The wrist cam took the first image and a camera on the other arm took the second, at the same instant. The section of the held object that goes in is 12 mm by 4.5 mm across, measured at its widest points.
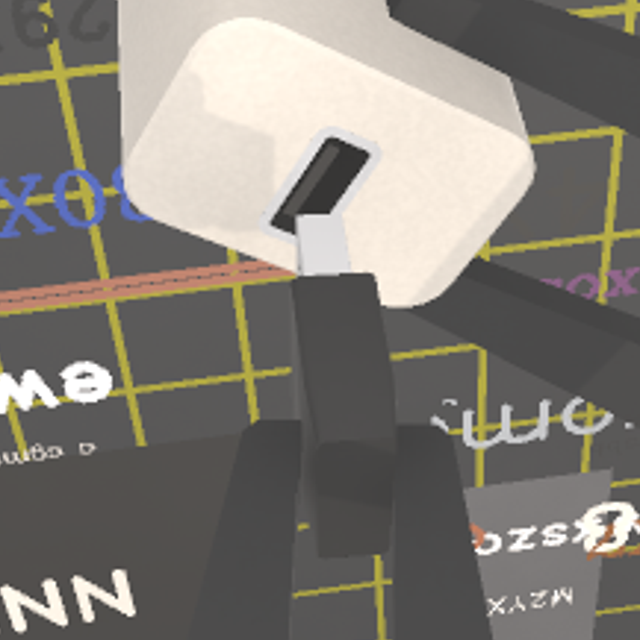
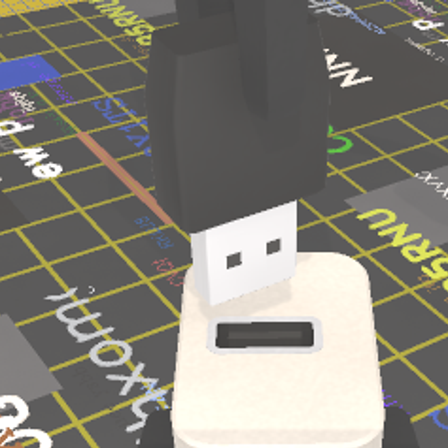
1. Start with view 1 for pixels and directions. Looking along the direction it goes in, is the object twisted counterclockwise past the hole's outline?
Yes.

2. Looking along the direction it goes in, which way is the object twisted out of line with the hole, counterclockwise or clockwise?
It's twisted 30° counterclockwise out of line.

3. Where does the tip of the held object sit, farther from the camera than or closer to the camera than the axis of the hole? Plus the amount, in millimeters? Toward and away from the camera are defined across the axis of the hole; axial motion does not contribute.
farther, 1.8 mm

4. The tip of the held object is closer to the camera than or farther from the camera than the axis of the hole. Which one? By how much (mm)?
farther, 1.8 mm
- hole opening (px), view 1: (319, 189)
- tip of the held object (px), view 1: (318, 260)
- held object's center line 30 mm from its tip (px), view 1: (353, 488)
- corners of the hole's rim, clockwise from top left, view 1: (328, 134), (372, 153), (310, 241), (267, 224)
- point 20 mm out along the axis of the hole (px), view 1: (340, 324)
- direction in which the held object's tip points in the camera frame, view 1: [-0.12, -0.77, 0.62]
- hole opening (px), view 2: (264, 334)
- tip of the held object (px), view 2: (246, 282)
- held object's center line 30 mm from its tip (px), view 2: (236, 40)
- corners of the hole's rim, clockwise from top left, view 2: (216, 322), (312, 321), (314, 347), (215, 348)
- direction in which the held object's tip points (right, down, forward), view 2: [0.00, 0.68, 0.73]
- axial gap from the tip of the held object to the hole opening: 8.5 mm
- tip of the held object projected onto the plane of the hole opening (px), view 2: (248, 335)
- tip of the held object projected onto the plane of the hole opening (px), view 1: (309, 205)
